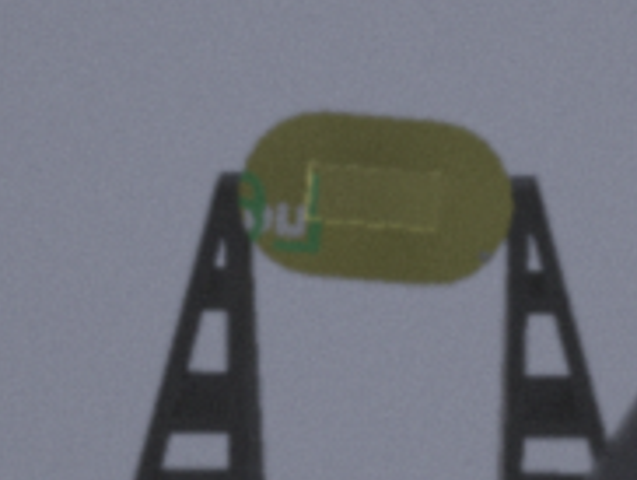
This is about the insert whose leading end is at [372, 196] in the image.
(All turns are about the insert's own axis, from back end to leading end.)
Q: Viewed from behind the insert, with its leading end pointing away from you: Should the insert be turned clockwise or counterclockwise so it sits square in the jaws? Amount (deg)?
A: Clockwise, 4°
